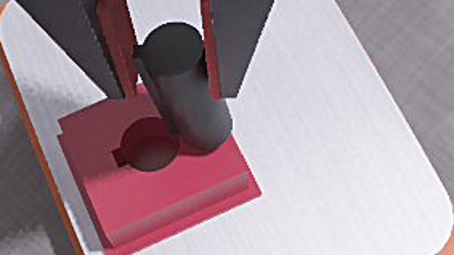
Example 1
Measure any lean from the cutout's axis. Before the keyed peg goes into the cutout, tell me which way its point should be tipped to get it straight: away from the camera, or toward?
Away

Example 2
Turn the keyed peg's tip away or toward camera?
away

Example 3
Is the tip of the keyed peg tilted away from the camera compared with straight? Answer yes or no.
no

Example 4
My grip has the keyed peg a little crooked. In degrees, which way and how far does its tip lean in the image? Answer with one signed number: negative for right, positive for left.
-7°

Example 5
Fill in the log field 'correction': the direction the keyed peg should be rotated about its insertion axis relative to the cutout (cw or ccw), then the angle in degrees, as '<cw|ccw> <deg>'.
ccw 25

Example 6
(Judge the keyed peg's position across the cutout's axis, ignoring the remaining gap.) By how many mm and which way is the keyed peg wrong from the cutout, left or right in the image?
11 mm right

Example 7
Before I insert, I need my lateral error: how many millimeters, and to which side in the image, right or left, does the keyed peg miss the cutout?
11 mm, right
